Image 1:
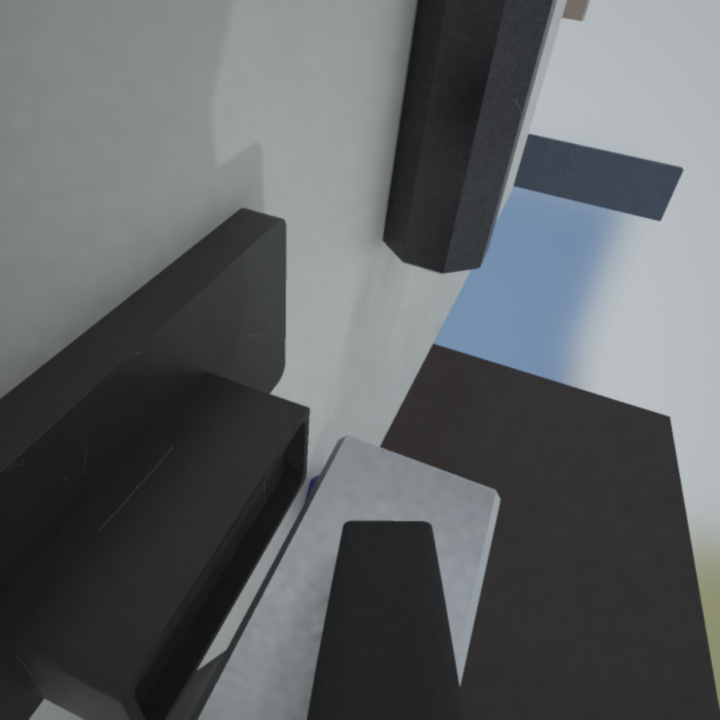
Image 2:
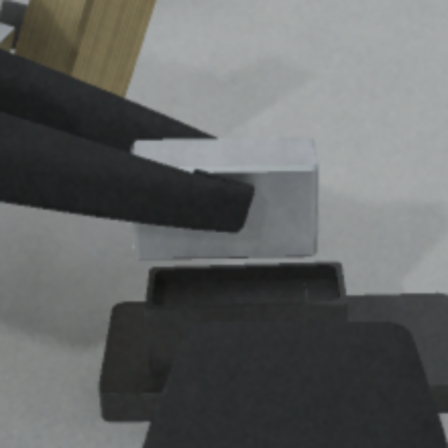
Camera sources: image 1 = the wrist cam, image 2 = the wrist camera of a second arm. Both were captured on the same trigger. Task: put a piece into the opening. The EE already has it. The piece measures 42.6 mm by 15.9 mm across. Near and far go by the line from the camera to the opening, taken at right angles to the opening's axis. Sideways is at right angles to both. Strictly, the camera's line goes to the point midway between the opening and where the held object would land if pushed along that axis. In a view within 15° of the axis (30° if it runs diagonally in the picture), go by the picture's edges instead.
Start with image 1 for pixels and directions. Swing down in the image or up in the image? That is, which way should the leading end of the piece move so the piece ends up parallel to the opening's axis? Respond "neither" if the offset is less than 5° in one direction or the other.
neither
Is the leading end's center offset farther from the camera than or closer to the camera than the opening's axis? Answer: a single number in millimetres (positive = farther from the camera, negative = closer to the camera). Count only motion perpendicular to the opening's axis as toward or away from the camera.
-8
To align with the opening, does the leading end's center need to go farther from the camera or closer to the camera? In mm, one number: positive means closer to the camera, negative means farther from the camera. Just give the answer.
-8
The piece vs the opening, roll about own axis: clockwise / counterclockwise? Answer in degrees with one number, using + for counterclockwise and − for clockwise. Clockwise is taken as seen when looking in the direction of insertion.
0
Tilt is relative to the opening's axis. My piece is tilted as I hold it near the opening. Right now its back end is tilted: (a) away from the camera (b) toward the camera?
a
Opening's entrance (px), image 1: (239, 557)
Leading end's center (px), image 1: (274, 584)
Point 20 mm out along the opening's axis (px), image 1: (371, 613)
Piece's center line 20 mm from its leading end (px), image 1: (425, 649)
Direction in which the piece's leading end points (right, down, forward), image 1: [-0.93, -0.32, 0.18]
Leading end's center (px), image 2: (225, 242)
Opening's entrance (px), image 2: (245, 284)
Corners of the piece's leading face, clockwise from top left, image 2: (141, 229), (311, 226), (314, 256), (137, 260)
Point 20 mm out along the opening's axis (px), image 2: (242, 208)
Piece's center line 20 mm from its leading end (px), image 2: (223, 167)
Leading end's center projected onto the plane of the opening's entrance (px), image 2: (227, 272)
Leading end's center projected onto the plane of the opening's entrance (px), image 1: (219, 560)
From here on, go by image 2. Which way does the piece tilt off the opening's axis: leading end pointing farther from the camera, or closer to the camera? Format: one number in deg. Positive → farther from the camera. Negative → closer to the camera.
2
